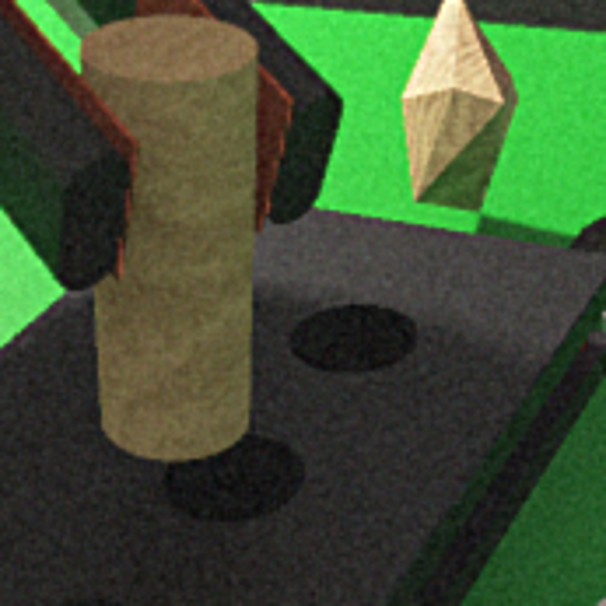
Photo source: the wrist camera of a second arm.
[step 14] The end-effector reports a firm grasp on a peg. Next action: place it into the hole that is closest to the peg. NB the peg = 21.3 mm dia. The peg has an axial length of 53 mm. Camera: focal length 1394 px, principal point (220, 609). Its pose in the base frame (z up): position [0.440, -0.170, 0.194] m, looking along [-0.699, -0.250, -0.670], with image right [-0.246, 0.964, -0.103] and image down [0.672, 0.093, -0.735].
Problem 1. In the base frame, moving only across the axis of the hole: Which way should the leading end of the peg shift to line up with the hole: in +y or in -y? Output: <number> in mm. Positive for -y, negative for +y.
-7.4
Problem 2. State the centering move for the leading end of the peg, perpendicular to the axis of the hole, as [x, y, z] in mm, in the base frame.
[-0.8, 7.4, 0.0]
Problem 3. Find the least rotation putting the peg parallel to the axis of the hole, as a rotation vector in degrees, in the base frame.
[6, 2, 0]
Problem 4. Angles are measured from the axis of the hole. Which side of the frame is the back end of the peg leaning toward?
Right
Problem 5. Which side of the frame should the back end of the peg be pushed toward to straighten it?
Left
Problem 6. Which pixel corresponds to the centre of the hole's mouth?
(233, 476)
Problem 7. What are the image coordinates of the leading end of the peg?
(175, 416)
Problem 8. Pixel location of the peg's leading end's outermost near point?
(180, 460)
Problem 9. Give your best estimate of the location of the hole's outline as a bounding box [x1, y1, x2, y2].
[161, 434, 305, 522]
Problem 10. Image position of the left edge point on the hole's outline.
(161, 486)
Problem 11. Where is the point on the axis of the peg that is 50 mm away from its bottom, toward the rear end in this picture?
(168, 69)
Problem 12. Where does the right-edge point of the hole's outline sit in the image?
(304, 467)
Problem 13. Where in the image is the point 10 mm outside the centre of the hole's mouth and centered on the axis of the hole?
(226, 421)
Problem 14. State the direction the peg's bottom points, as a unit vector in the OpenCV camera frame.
[-0.01, 0.74, 0.67]
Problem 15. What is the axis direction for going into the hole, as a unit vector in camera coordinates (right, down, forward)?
[0.10, 0.74, 0.67]
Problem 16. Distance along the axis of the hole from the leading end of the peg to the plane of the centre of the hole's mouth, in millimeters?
10.8 mm
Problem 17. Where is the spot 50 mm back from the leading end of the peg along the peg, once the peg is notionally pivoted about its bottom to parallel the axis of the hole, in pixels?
(123, 73)
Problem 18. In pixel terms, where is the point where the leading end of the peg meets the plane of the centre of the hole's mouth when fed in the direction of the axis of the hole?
(184, 476)
